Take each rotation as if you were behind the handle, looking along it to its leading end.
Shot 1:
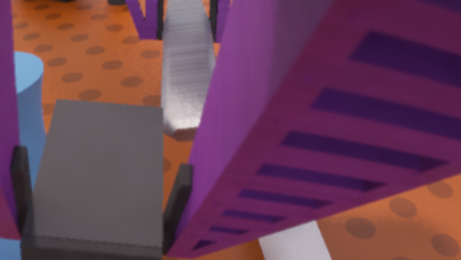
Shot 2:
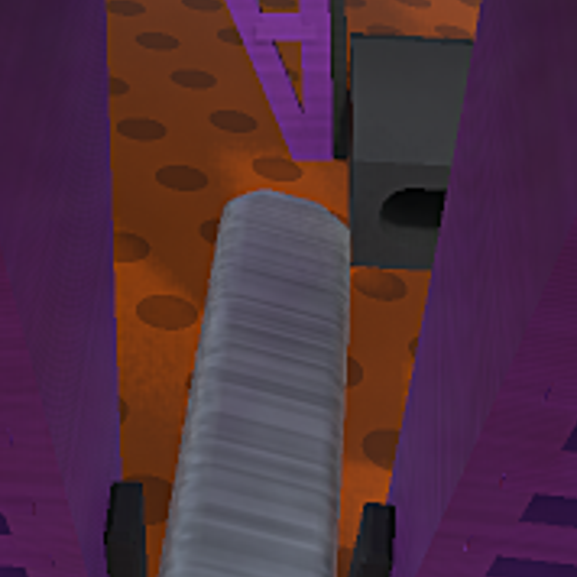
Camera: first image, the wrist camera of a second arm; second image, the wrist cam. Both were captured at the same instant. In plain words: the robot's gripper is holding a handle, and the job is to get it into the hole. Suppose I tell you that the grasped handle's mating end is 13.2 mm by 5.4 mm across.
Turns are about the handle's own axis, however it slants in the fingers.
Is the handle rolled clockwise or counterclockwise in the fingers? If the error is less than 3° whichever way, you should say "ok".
Clockwise

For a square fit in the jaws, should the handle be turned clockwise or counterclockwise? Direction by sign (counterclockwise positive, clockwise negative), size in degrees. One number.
12

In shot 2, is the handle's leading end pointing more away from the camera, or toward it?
Away
